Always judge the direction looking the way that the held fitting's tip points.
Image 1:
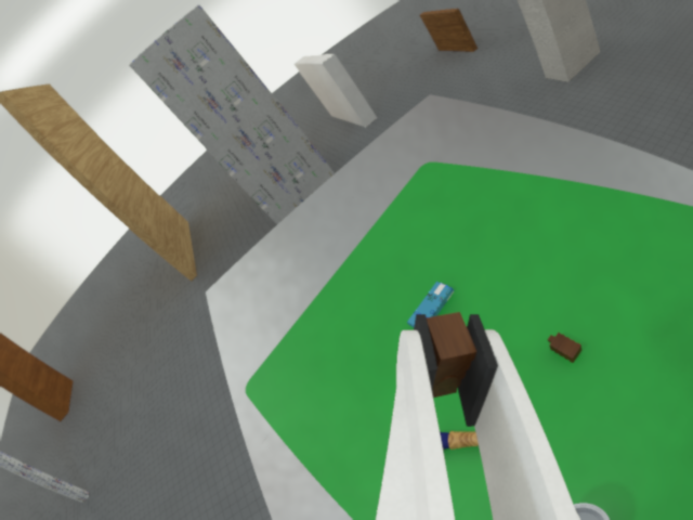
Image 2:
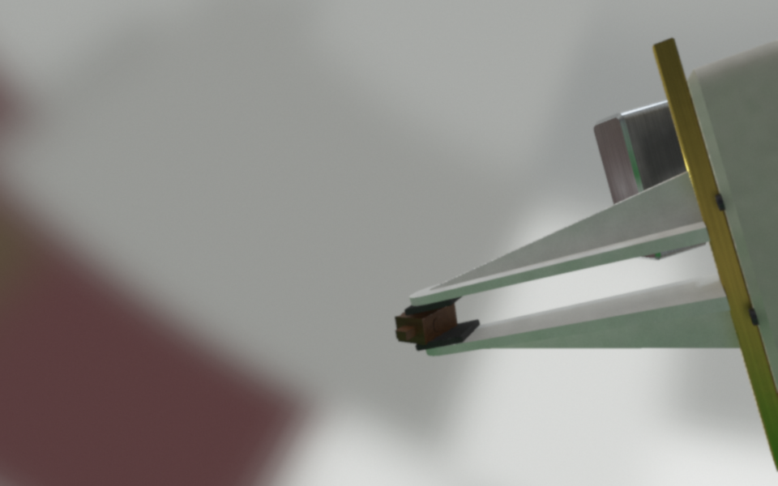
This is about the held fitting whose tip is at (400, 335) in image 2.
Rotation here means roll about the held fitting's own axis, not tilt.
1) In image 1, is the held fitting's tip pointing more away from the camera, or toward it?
Away
